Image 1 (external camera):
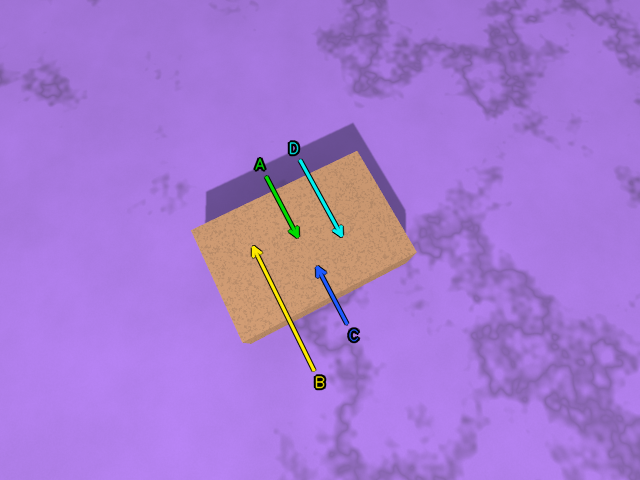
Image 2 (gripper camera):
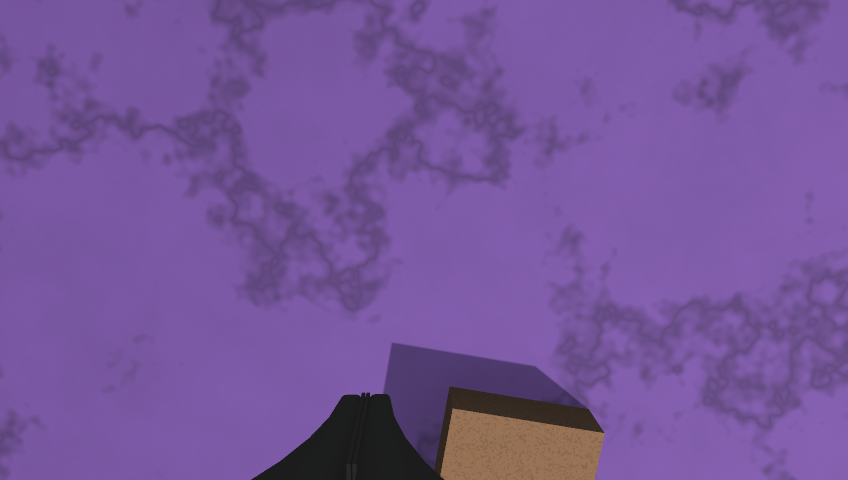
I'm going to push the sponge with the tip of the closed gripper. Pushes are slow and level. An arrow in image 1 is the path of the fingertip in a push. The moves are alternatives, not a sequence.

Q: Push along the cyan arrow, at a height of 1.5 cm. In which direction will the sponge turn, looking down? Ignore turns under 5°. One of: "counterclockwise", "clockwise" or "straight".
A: clockwise

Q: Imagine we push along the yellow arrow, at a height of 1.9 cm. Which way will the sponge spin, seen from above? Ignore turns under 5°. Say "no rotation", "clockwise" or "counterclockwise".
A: clockwise
